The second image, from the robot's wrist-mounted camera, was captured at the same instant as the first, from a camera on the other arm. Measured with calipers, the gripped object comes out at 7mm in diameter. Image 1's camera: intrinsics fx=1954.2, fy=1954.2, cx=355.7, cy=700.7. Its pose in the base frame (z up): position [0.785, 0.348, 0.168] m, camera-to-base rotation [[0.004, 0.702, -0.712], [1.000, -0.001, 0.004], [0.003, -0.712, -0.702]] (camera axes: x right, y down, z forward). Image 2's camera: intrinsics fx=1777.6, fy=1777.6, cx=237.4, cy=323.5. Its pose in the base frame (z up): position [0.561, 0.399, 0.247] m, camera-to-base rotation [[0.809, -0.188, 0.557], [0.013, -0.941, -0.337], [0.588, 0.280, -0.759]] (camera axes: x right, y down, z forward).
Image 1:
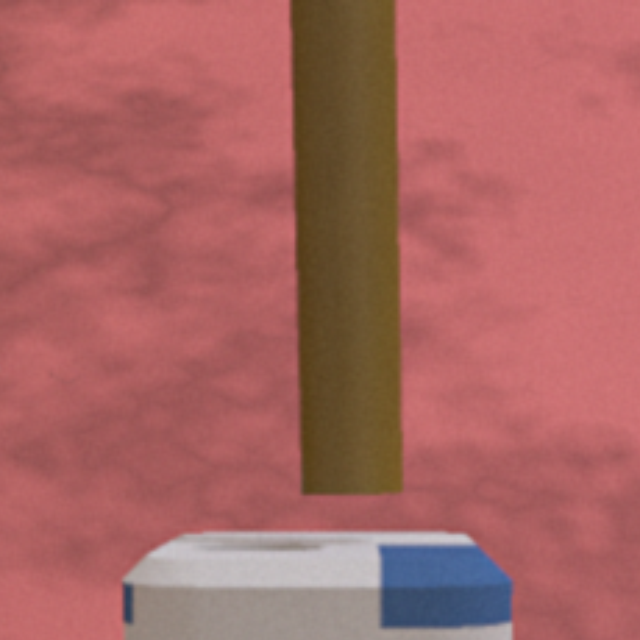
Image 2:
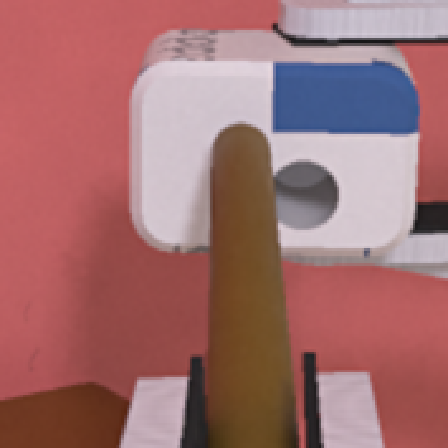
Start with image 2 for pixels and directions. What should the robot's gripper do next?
Move the gripped object 7.4 mm to the right and 6.1 mm toward the bottom of the picture. Then guide it straight in.
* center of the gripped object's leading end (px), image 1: (352, 492)
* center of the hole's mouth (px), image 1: (259, 547)
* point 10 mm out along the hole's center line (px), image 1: (258, 390)
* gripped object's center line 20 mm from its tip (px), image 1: (346, 190)
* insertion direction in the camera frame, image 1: [0.00, 0.99, 0.13]
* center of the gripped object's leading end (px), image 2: (241, 152)
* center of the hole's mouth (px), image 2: (303, 195)
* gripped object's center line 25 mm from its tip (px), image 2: (243, 216)
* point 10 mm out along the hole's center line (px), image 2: (304, 219)
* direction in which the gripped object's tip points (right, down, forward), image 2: [-0.01, -0.36, 0.93]
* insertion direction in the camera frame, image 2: [0.01, -0.34, 0.94]
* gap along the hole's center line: 3.3 mm
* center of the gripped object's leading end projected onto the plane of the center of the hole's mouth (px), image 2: (241, 145)
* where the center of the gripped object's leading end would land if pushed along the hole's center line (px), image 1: (352, 541)
